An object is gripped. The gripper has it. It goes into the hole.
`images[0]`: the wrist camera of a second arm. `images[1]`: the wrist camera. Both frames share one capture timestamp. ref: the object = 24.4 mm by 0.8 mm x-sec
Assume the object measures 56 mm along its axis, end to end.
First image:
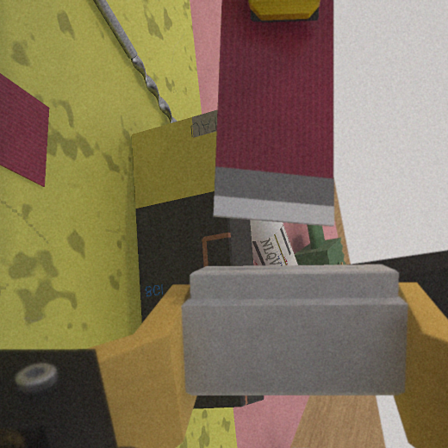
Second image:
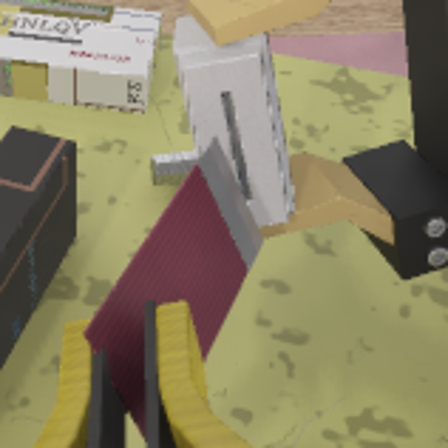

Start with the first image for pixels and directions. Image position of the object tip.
[274, 221]

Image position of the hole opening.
[293, 268]

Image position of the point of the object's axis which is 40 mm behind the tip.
[278, 39]

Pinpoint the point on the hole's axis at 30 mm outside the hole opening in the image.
[292, 111]

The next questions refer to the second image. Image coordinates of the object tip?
[239, 190]

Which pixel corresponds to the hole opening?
[237, 149]

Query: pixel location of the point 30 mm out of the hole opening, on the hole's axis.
[238, 236]

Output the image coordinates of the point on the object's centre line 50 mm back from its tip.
[137, 369]

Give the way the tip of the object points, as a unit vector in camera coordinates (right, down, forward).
[0.40, -0.53, 0.75]

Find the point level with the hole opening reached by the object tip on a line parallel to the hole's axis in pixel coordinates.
[238, 165]

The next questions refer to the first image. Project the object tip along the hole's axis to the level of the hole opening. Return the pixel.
[275, 268]

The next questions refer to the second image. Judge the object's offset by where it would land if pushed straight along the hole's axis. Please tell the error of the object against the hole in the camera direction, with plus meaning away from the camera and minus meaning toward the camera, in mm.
+3.6 mm

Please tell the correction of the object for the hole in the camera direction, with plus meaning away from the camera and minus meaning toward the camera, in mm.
-3.6 mm

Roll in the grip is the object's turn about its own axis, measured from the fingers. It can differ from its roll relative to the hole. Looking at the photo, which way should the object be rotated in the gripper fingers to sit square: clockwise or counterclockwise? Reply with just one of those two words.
clockwise

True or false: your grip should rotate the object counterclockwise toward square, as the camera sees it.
False

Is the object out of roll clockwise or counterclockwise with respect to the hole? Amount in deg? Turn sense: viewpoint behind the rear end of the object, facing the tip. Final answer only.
Counterclockwise, 13.3°

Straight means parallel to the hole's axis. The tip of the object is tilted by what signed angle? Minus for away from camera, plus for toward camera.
+1.8°

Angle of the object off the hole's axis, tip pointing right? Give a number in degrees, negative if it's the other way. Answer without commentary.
18.2

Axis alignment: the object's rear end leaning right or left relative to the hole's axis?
Left

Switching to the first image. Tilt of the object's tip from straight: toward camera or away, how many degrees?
Toward, 18.2°

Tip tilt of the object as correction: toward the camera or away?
As correction, the tip should be tilted 18.2° away from the camera.
